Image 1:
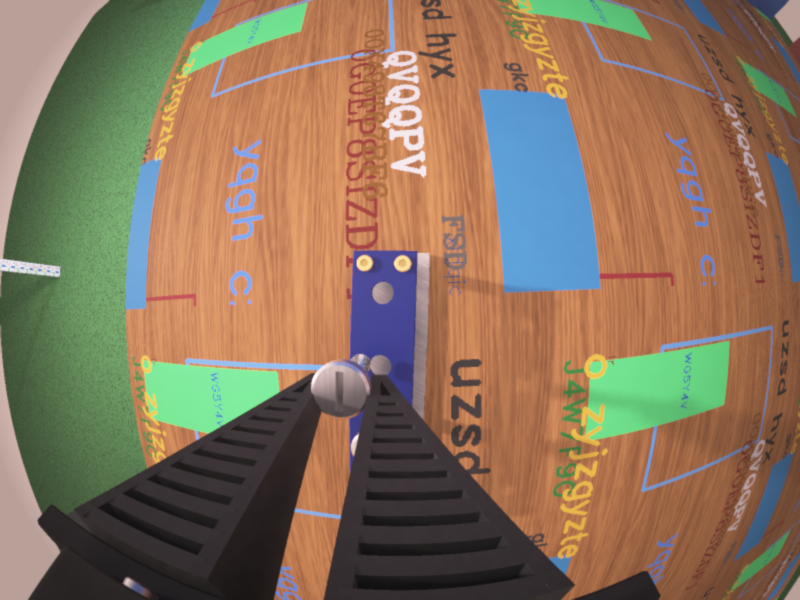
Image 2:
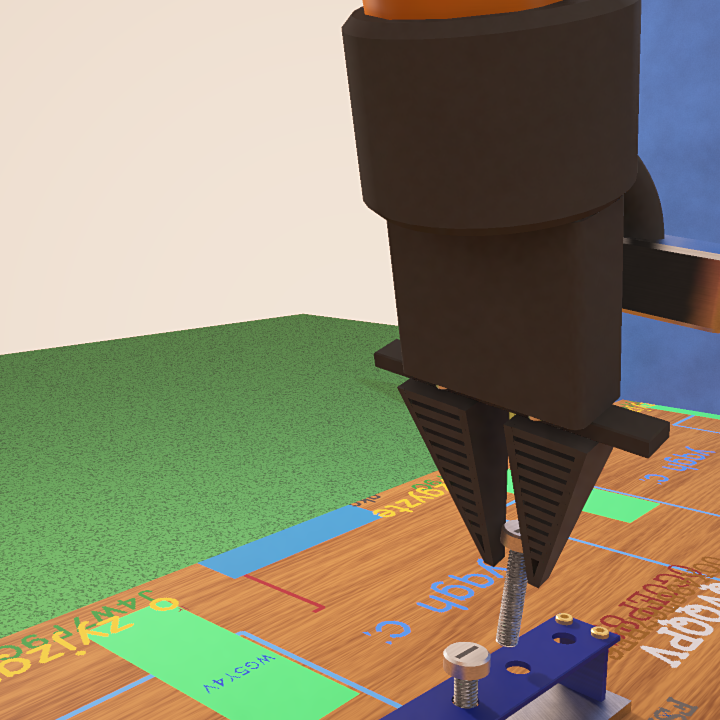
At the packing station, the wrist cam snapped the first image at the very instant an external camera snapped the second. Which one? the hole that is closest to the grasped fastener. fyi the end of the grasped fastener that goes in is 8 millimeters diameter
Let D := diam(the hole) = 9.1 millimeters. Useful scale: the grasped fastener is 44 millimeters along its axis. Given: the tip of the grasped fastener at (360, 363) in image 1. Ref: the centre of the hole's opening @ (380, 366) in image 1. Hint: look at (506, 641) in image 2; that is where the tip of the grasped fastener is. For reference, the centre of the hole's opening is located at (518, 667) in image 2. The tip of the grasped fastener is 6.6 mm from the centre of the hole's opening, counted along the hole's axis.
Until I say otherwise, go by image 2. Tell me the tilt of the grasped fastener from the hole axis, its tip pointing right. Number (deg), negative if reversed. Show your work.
Tip at (506, 641)
30 mm back along its center line: (518, 565)
If it were straight, that would be at (509, 562)
The difference has a component of 8.9 px right
At about 2.93 px/mm, that's 8.9 / 2.93 = 3.0 mm
Its rear end leans asin(3.0 / 30) = 6° that way, so its tip points left
=> -6
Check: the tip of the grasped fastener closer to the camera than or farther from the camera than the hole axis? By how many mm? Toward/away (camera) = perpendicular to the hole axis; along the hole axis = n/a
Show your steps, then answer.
Image 2: tip at (506, 641), hole at (518, 667)
Image 1: tip at (360, 363), hole at (380, 366)
Let g be the gap along the axis, d the offset away from image 2's camera, and s the offset to the right in image 2
s ≈ -4.4 mm
In image 2 it looks 8.1 mm out along the axis: 0.88 g + 0.48 d = 8.1
In image 1 it looks -5.8 mm across the axis (down is positive): -0.98 d + 0.2 s = -5.8
Solving: g = 6.5 mm, d = 5.0 mm
=> Farther, 5.0 mm
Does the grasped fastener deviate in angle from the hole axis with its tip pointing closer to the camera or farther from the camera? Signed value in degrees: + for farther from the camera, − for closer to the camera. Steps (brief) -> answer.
If it were straight, the grasped fastener would be seen about 62° from end-on
It's seen about 59° from end-on
Its rear end leans 62 - 59 = 3° closer to the camera, so its tip points farther from the camera
=> 3
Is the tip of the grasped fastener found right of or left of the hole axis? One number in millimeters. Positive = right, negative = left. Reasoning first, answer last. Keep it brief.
Tip at (506, 641), hole at (518, 667)
Gap along the axis ≈ 6.6 mm
Pushed straight in, it lands at (505, 658)
Its miss has a component of 12.7 px left
Scale that way ≈ 2.88 px/mm
Offset = 12.7 / 2.88 = 4.4 mm
=> -4.4
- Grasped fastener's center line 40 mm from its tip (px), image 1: (342, 388)
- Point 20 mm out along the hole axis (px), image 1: (369, 376)
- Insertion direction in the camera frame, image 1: [0.12, 0.04, 0.99]
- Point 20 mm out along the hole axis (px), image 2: (520, 614)
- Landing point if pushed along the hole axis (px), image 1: (364, 361)
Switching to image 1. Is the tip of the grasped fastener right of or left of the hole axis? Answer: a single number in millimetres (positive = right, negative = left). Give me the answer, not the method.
-6.4
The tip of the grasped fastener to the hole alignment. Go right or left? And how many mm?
Right, 6.4 mm
